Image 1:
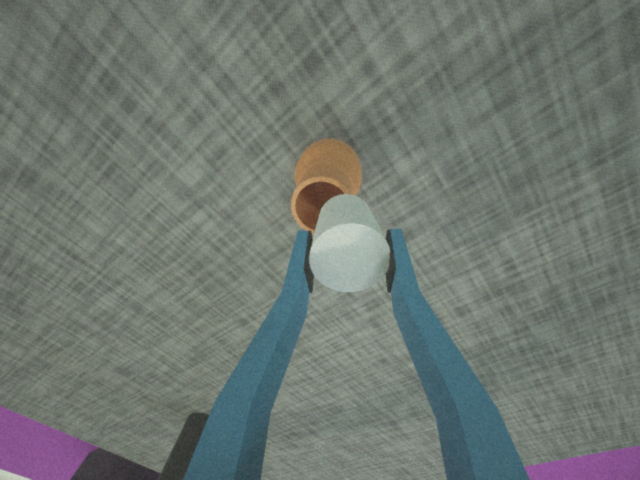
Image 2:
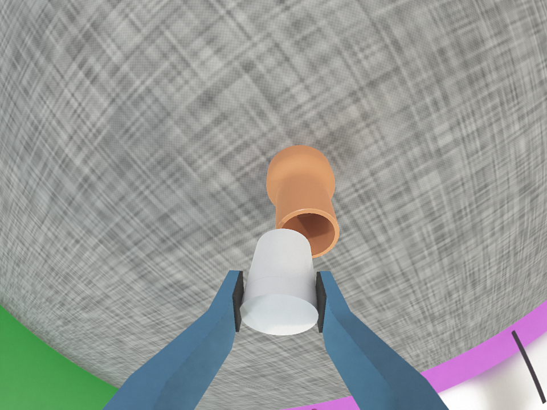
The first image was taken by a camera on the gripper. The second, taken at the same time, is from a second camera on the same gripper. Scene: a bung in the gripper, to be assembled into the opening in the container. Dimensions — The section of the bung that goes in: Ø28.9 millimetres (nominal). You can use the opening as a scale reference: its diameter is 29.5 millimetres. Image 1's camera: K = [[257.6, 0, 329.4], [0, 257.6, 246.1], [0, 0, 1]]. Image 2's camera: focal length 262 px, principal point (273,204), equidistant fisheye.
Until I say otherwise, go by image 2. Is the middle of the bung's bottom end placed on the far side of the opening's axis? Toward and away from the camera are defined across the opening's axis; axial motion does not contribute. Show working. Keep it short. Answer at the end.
Image 2: leading end at (283,249), opening at (307,236)
Image 1: leading end at (345,219), opening at (321,208)
Let g be the gap along the axis, d the offset away from image 2's camera, and s the offset to the right in image 2
s ≈ -12.6 mm
In image 2 it looks 5.1 mm out along the axis: 0.63 g + 0.77 d + 0.06 s = 5.1
In image 1 it looks 3.0 mm out along the axis: 0.4 g - 0.86 d + 0.32 s = 3.0
Solving: g = 12.3 mm, d = -2.5 mm
Answer: No
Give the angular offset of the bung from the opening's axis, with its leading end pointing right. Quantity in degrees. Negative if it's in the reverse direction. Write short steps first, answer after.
Leading end at (283,249)
30 mm back along its center line: (279,299)
If it were straight, that would be at (283,298)
The difference has a component of 4.0 px left
At about 2.47 px/mm, that's 4.0 / 2.47 = 1.6 mm
Its rear end leans asin(1.6 / 30) = 3° that way, so its leading end points right
Answer: 3
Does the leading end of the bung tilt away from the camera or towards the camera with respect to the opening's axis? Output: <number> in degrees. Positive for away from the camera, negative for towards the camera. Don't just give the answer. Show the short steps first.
If it were straight, the bung would be seen about 42° from end-on
It's seen about 44° from end-on
Its rear end leans 44 - 42 = 2° away from the camera, so its leading end points towards the camera
Answer: -2
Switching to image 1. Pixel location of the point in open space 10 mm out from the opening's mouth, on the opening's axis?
(320,215)
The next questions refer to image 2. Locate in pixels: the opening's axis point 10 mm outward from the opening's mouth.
(309,248)
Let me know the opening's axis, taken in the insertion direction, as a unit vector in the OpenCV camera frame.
[0.03, -0.53, 0.85]
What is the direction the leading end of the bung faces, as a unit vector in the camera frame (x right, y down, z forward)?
[0.08, -0.56, 0.83]
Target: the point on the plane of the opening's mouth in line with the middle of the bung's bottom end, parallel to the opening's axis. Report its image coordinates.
(283,234)
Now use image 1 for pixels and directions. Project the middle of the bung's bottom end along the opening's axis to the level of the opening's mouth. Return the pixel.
(345,209)
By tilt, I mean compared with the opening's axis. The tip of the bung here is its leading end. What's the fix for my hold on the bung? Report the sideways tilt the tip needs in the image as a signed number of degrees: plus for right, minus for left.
3°
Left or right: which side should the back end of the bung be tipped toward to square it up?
Left
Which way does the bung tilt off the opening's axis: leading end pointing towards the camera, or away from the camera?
Away
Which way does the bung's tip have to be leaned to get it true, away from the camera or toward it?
Toward
